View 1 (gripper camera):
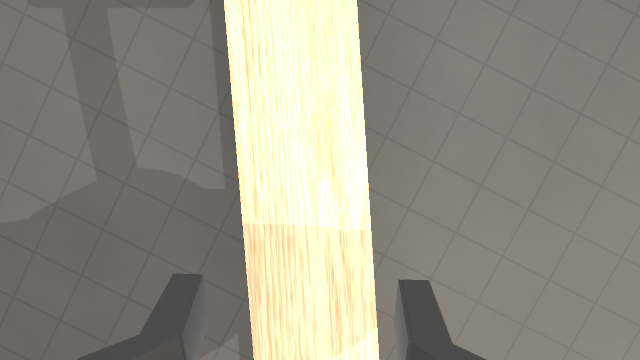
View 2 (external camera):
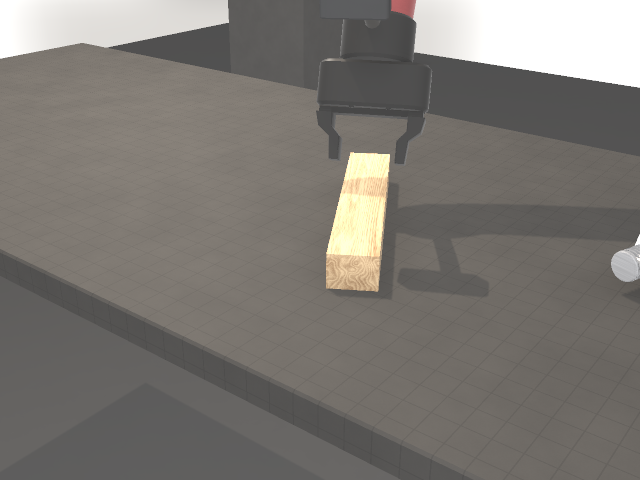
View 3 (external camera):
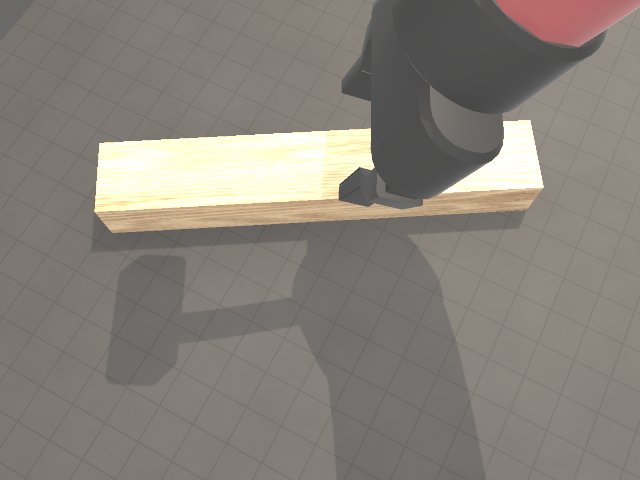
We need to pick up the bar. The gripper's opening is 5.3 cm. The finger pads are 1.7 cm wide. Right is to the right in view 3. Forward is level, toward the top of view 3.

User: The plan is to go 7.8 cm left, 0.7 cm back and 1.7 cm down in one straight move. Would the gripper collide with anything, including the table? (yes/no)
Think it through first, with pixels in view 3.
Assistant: Path of the gripper's tip: (355, 141) to (208, 169)
Height above the table: 5.8 cm to 4.1 cm
Nothing is in the way.
Answer: no
